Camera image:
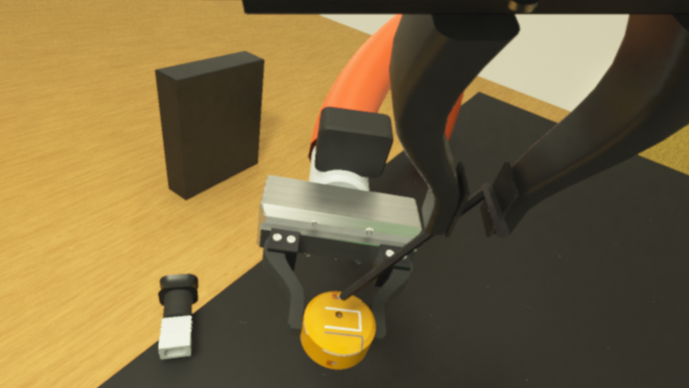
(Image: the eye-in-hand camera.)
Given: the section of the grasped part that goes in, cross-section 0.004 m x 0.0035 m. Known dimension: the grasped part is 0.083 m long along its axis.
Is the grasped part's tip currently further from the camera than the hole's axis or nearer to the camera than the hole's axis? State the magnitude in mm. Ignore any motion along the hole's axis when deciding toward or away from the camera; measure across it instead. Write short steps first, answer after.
Leading end at (342, 297), hole at (339, 314)
Gap along the axis ≈ 16.4 mm
Pushed straight in, it lands at (335, 318)
Its miss has a component of 4.4 px nearer to the camera
Scale that way ≈ 1.68 px/mm
Offset = 4.4 / 1.68 = 2.6 mm
=> Nearer, 2.6 mm

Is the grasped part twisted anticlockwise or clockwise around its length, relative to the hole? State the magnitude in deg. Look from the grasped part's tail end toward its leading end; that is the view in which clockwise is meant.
Unclear from this view: probably between 17° clockwise and 18° anticlockwise. A closer look or another angle would help.

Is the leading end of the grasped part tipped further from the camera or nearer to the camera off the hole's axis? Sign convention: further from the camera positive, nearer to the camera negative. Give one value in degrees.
-8

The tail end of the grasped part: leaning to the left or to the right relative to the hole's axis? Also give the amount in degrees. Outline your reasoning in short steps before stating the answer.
Leading end at (342, 297)
50 mm back along its center line: (423, 237)
If it were straight, that would be at (368, 216)
The difference has a component of 60.6 px to the right
At about 2.58 px/mm, that's 60.6 / 2.58 = 23.5 mm
Its tail end leans asin(23.5 / 50) = 28° that way, so its leading end points to the left
=> Right, 28°

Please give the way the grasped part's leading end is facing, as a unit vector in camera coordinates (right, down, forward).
[-0.65, 0.59, 0.48]

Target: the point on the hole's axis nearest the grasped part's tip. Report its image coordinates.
(345, 294)
